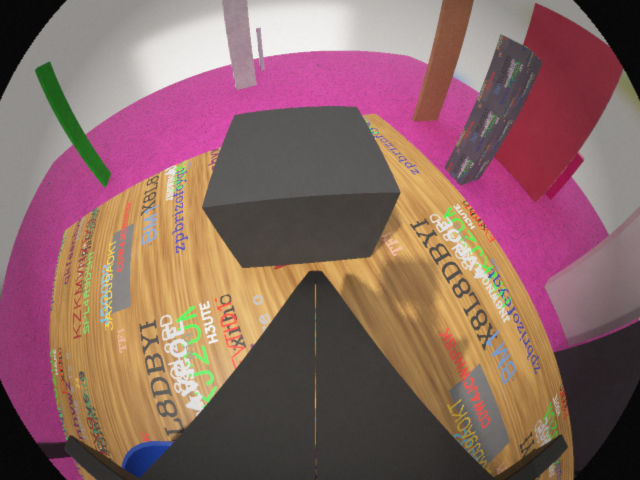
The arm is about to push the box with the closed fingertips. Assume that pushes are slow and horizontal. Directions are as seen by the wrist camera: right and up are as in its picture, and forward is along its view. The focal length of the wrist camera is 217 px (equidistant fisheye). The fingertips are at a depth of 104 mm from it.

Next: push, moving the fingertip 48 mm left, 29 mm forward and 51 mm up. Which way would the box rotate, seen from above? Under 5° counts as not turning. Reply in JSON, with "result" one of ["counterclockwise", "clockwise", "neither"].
{"result": "clockwise"}

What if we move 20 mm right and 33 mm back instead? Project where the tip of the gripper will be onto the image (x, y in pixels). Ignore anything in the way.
[372, 290]

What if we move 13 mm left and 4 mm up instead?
[288, 267]
